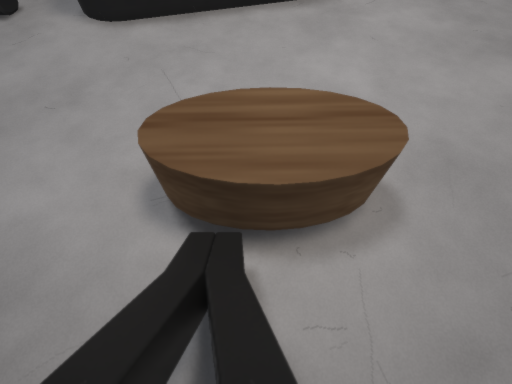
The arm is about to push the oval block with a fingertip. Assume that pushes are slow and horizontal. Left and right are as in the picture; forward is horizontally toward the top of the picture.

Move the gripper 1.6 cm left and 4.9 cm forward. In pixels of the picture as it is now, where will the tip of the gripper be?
(192, 154)

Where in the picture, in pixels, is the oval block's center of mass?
(271, 159)

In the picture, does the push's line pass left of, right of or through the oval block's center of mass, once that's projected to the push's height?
Left of it

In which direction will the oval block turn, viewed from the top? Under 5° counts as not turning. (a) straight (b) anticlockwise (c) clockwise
c
